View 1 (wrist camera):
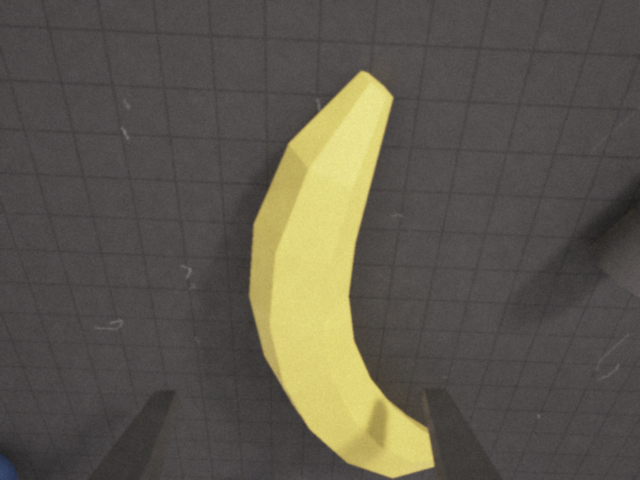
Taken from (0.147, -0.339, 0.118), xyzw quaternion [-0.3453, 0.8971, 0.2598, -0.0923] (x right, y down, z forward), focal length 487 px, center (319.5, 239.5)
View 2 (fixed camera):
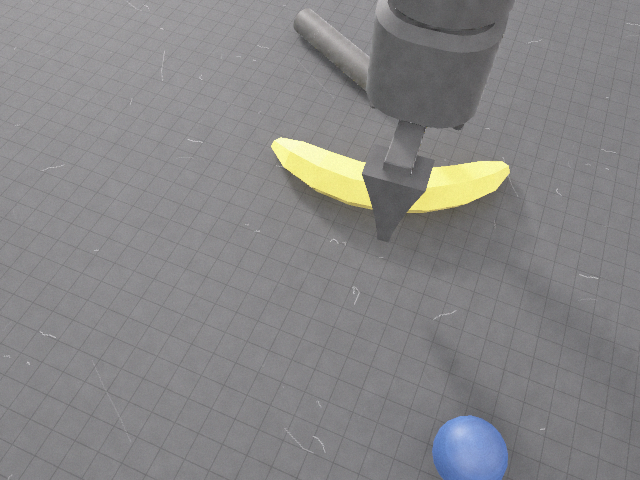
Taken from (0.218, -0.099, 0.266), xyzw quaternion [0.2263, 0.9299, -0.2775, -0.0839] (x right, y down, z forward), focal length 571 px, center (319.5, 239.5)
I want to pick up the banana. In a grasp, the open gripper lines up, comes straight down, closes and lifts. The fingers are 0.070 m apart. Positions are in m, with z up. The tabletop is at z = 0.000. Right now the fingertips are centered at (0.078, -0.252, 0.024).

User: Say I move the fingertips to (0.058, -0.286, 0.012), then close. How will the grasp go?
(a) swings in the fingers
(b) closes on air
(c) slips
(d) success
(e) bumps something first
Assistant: e

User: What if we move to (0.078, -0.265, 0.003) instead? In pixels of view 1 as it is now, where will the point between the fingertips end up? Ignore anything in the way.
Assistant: (330, 321)
